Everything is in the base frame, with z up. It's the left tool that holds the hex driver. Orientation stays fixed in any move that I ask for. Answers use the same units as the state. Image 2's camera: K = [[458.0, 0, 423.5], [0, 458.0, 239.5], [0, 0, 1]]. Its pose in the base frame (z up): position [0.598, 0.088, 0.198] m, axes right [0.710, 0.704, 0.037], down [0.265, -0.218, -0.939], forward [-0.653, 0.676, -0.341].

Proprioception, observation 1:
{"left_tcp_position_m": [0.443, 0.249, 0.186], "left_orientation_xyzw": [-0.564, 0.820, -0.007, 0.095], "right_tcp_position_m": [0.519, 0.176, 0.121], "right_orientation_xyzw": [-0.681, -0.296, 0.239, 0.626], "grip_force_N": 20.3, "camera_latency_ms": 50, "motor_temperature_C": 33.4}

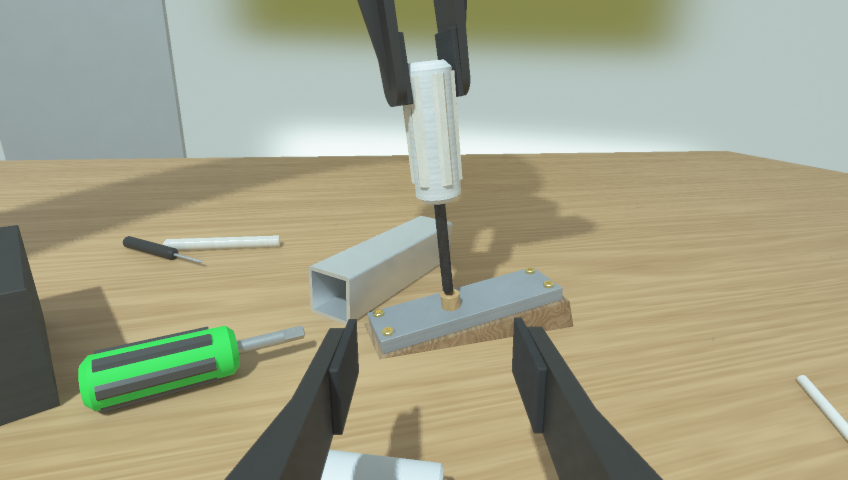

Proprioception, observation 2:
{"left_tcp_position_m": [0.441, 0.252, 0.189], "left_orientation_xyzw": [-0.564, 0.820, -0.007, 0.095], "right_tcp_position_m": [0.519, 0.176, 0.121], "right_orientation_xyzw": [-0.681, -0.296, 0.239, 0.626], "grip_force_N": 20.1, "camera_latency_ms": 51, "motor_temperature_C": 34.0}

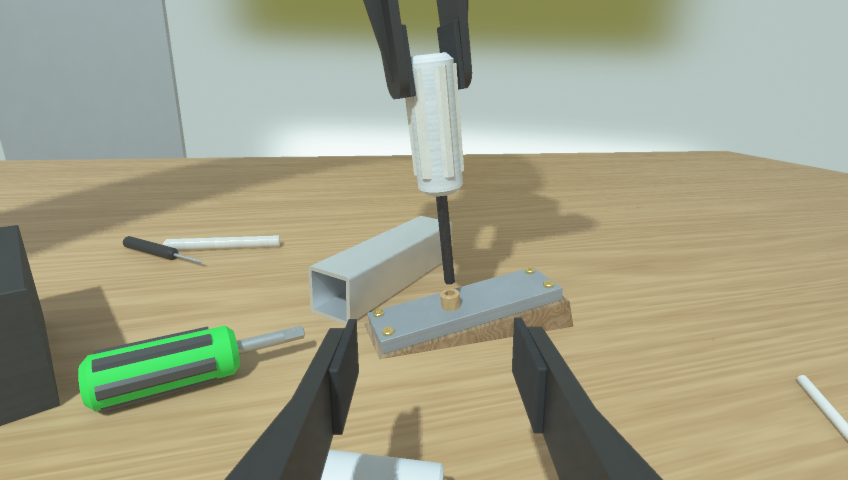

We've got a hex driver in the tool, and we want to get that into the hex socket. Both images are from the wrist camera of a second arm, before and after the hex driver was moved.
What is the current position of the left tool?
[0.441, 0.252, 0.189]
